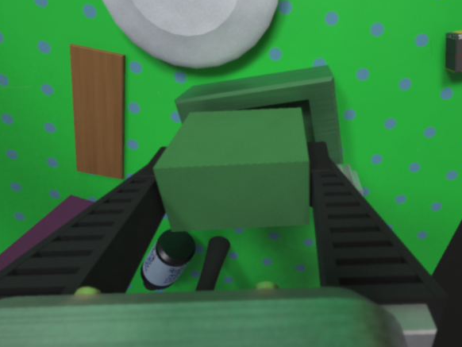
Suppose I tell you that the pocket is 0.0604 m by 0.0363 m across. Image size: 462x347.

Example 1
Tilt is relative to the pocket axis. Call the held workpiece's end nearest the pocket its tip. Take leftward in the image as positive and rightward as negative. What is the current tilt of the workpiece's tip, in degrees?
4.4°

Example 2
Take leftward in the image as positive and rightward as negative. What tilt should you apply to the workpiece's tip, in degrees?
-4.4°

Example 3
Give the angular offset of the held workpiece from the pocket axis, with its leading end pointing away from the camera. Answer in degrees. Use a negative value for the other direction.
-3.9

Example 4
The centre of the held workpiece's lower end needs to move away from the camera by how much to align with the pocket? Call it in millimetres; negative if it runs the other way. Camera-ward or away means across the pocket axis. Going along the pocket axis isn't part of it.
2

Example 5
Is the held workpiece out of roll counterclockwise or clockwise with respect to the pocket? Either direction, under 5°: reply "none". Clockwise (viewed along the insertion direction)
Clockwise

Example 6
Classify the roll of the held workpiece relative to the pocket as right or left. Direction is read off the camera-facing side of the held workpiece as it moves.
Right

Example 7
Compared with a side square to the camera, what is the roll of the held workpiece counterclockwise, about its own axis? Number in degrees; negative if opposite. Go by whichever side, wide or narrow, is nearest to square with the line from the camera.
15.1

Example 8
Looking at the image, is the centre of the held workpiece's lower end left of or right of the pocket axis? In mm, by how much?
Left, 6 mm

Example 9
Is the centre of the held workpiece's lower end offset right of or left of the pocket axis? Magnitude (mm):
Left, 6 mm

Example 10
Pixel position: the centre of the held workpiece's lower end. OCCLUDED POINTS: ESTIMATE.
(248, 136)

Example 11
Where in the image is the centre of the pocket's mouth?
(259, 137)

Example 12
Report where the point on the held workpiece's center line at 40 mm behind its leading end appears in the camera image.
(238, 190)

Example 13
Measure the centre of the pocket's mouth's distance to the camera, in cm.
15.7 cm

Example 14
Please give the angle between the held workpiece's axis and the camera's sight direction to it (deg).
32.2°

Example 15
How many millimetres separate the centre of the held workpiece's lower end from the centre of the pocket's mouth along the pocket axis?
7 mm

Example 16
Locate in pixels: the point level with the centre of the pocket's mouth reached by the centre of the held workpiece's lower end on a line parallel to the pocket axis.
(250, 131)

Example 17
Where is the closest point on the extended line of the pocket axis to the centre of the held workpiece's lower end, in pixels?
(257, 143)
